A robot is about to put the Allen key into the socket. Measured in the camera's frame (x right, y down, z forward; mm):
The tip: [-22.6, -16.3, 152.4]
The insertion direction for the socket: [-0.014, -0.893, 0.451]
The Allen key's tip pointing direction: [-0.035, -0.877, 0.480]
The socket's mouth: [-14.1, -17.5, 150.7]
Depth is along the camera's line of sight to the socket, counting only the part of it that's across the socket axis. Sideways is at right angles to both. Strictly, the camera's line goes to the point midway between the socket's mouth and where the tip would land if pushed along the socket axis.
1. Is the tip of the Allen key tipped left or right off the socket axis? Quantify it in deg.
1° left
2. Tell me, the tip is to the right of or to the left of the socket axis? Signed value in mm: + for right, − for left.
-8.1
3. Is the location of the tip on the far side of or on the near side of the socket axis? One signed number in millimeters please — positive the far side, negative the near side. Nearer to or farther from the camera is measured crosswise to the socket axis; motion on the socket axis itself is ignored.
3.2
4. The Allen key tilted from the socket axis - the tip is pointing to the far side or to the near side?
far side
